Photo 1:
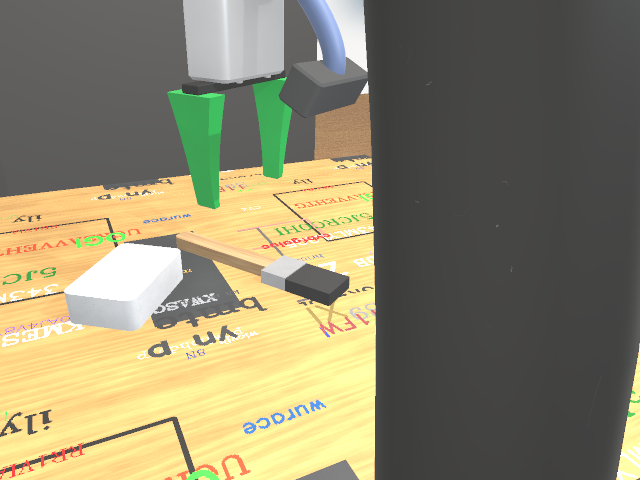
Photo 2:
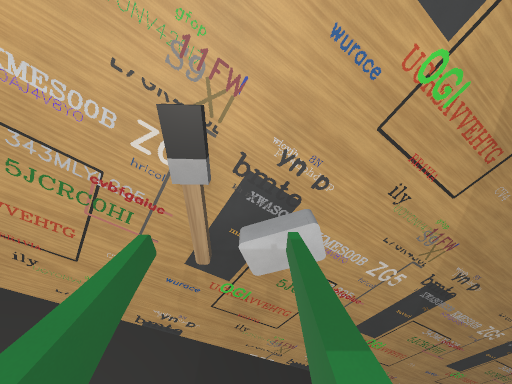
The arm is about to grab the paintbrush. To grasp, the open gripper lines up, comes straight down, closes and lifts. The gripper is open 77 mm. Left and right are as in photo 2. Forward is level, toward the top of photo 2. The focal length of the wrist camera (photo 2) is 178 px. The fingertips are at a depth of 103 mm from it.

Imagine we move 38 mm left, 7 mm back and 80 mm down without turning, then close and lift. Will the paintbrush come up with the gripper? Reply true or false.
false
